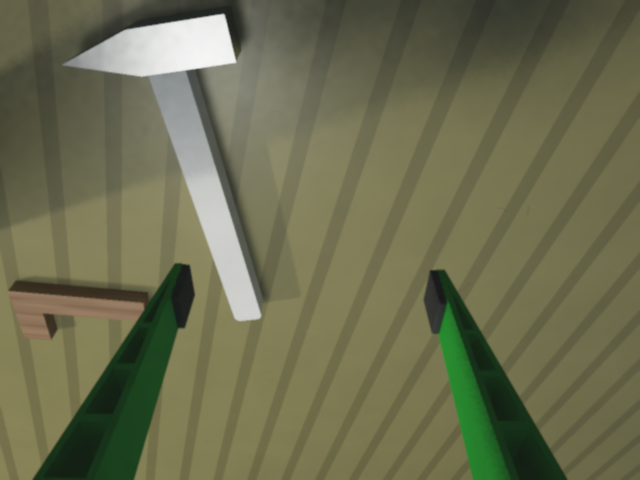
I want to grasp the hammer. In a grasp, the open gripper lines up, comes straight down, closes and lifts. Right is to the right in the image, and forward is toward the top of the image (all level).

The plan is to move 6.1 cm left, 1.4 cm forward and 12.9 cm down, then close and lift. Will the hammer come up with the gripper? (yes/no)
yes

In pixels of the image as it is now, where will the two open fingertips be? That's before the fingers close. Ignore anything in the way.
[126, 100] and [272, 104]

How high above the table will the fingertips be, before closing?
0.6 cm
